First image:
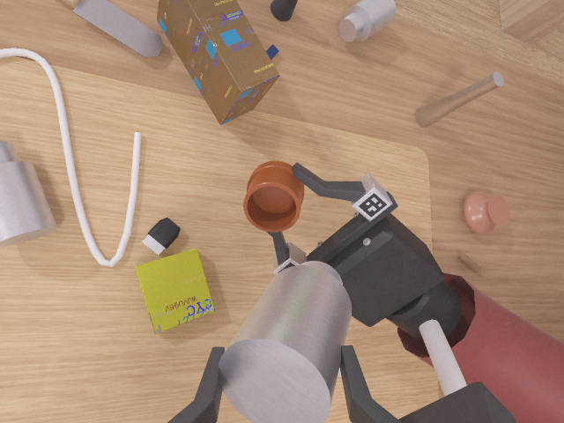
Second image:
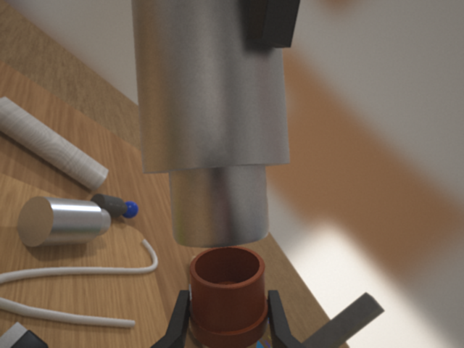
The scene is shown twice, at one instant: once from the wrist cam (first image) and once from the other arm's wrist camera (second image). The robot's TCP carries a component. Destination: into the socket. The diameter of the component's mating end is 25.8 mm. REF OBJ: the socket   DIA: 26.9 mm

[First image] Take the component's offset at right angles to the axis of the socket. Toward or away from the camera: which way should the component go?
Toward the camera
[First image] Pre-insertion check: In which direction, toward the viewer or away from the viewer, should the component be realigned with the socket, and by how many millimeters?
Toward the viewer, 21.7 mm
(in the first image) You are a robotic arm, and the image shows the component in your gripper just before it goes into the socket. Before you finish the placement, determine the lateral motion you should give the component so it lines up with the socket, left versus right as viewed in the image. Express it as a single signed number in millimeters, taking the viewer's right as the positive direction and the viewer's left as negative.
-27.2 mm
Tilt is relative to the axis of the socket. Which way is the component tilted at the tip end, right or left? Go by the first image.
Right
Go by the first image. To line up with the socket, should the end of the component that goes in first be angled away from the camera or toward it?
toward
